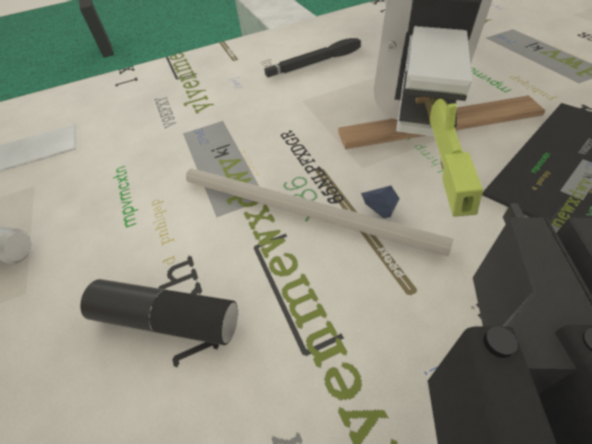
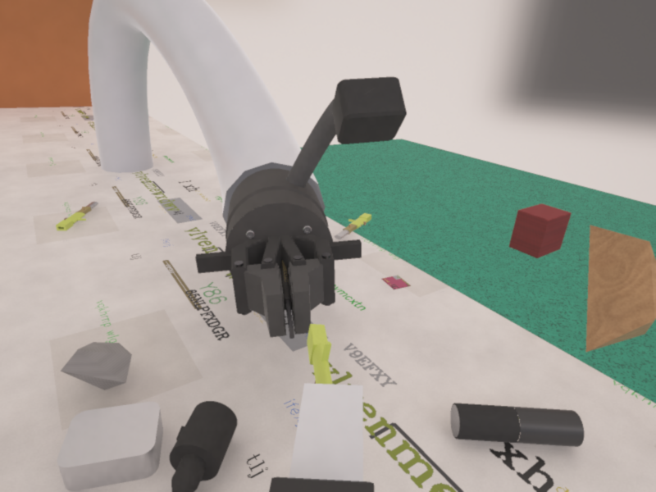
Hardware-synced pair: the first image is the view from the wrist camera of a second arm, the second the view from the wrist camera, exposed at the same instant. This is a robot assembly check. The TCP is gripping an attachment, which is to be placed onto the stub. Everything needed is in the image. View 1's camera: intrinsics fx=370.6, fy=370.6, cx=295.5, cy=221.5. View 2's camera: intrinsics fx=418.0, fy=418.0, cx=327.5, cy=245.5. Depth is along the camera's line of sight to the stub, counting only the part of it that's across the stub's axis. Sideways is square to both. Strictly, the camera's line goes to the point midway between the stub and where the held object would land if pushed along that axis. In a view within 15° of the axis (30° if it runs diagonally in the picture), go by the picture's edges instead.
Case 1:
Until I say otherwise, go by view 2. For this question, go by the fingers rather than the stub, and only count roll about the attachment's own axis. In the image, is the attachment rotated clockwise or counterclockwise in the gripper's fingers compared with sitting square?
clockwise
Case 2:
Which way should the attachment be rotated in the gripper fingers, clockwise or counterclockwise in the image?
Counterclockwise
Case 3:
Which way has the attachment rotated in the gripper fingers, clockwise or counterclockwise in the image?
Clockwise
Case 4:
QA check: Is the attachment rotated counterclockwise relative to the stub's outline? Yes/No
No
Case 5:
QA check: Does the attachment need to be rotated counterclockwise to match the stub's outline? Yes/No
Yes
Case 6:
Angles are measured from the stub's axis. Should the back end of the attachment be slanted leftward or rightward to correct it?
It should be slanted rightward.
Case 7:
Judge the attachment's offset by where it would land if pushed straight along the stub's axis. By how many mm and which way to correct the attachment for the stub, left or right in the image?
10.5 mm left
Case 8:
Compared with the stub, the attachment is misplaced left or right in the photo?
Right
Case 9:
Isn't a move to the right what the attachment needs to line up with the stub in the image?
No
